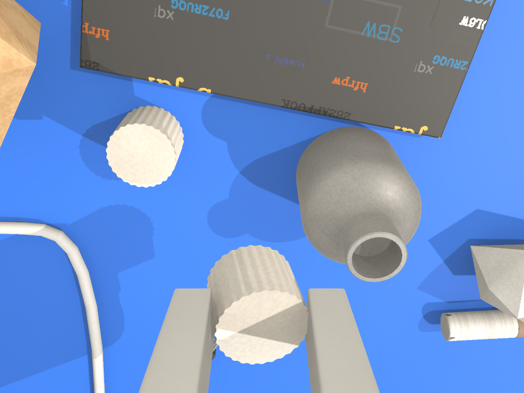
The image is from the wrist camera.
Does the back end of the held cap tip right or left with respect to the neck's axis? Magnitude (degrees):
right, 11 deg

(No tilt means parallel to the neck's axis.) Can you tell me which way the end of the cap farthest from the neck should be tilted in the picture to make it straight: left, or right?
Left

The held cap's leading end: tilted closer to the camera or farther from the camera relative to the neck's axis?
closer
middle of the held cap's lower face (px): (249, 280)
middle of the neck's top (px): (376, 258)
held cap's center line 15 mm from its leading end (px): (262, 324)
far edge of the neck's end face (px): (378, 282)
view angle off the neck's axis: 37 deg
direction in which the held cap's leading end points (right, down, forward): [-0.20, -0.47, 0.86]
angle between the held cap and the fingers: 11 deg
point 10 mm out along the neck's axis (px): (385, 283)

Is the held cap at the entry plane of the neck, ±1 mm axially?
no
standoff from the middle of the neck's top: 6.8 mm
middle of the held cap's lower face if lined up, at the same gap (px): (382, 275)
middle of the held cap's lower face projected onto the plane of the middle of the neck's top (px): (250, 263)
